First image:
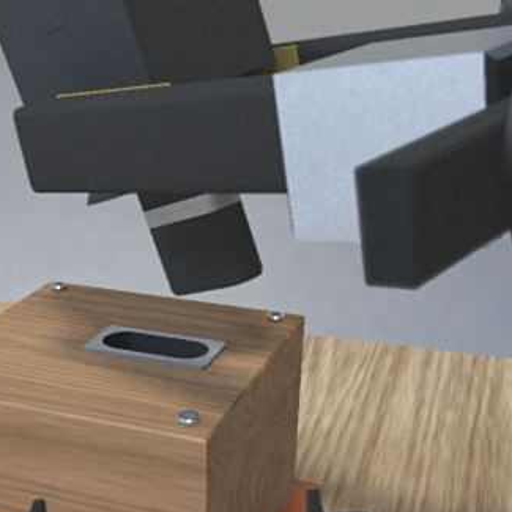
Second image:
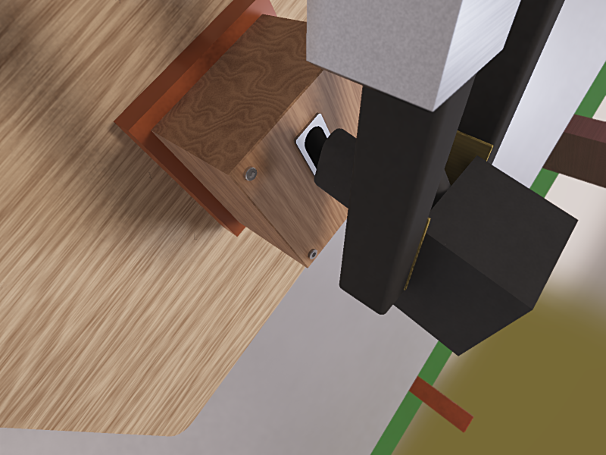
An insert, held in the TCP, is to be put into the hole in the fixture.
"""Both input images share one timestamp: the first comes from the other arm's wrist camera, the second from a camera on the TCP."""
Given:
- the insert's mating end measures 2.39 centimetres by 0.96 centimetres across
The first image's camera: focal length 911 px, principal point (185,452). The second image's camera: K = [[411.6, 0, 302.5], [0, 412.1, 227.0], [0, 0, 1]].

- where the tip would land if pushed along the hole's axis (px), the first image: (216,341)
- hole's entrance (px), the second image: (321,153)
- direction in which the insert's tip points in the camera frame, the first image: [0.33, 0.89, 0.31]

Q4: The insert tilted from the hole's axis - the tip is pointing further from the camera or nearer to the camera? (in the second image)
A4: nearer

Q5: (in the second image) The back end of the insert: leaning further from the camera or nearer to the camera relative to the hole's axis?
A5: further

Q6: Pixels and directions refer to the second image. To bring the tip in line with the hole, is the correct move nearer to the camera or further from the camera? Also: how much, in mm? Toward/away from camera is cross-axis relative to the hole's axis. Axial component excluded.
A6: further, 13.4 mm

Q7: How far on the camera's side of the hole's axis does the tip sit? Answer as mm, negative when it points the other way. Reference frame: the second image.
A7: 13.4
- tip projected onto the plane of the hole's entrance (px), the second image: (298,144)
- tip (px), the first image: (217,284)
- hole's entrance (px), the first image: (155,344)
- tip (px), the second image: (326,156)
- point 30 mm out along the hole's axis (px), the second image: (389,182)

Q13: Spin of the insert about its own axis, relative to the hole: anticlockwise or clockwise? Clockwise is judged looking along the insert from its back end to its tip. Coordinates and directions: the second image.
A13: clockwise

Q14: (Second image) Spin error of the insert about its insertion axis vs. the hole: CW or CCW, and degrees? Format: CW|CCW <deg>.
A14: CW 21
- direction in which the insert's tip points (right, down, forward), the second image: [-0.76, -0.60, 0.26]
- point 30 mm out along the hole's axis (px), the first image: (151,205)
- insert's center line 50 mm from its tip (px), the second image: (460,252)

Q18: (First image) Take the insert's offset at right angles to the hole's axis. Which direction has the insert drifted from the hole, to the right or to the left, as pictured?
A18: It has drifted to the right.

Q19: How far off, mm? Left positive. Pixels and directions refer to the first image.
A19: -13.3 mm
